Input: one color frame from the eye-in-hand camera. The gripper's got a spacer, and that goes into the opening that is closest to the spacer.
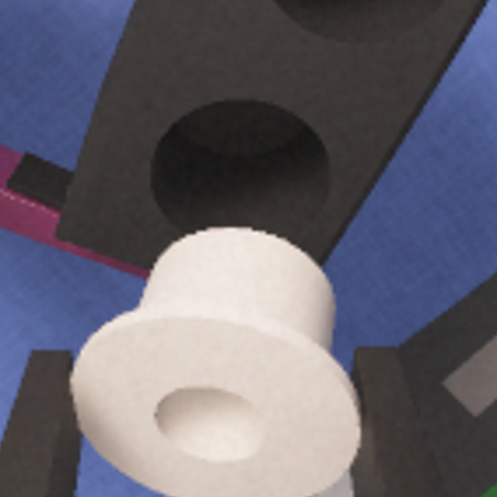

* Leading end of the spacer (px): (240, 304)
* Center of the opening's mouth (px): (240, 179)
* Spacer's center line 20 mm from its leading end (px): (211, 425)
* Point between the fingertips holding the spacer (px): (213, 389)
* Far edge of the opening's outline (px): (240, 250)
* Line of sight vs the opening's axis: 33 deg
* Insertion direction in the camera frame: [0.04, -0.59, 0.80]
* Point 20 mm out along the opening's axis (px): (240, 268)
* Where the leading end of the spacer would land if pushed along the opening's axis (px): (241, 203)

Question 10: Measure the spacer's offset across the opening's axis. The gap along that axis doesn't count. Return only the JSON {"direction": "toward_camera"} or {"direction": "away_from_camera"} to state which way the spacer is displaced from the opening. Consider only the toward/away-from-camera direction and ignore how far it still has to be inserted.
{"direction": "away_from_camera"}

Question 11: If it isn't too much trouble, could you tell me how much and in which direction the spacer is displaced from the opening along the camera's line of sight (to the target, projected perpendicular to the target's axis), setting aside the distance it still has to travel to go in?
4.1 mm away from the camera

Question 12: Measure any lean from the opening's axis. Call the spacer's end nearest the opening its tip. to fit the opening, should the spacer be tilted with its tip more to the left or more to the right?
left

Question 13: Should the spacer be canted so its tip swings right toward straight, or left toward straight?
Left
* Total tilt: 9 deg
